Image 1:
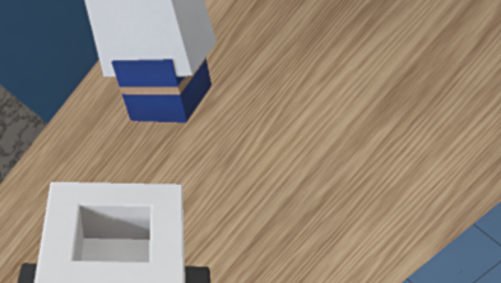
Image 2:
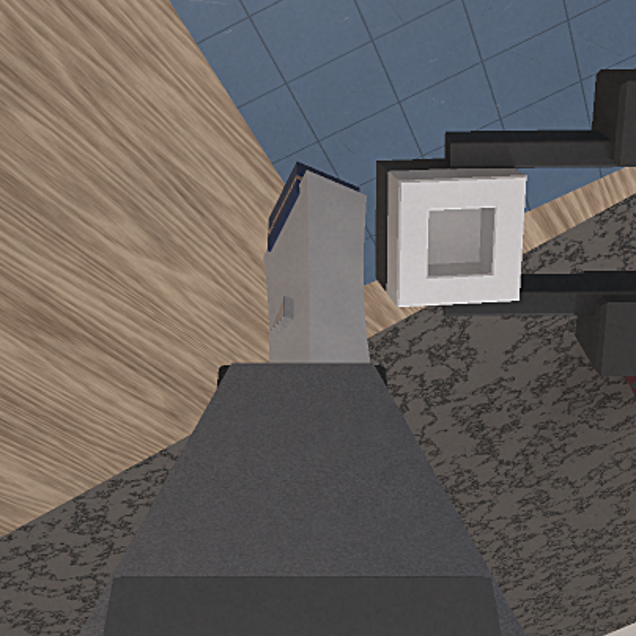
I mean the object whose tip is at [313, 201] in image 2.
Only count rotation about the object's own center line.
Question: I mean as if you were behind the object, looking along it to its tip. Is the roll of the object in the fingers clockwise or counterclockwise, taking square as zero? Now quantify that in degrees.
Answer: 25° clockwise
